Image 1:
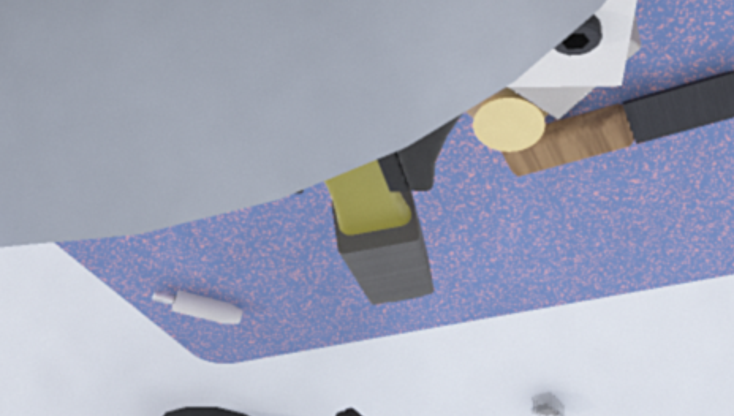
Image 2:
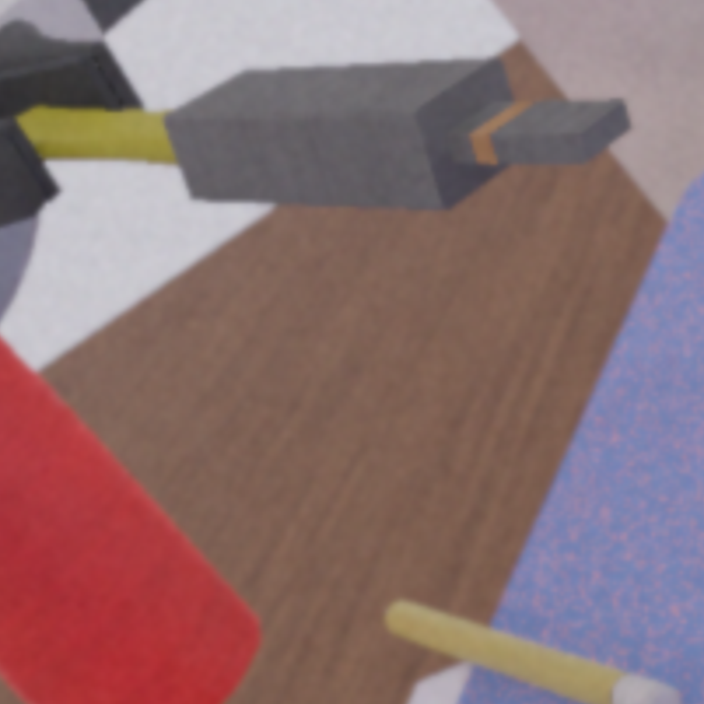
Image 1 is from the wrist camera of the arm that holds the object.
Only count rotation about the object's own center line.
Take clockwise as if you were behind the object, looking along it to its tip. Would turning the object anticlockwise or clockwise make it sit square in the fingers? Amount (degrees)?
11° clockwise

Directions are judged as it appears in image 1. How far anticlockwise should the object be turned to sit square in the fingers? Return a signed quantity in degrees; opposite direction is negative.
-11

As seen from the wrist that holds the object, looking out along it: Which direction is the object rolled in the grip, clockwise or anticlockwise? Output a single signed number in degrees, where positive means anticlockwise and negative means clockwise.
11

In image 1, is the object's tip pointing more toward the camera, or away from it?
Away

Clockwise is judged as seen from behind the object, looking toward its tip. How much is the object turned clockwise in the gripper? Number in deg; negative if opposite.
-11
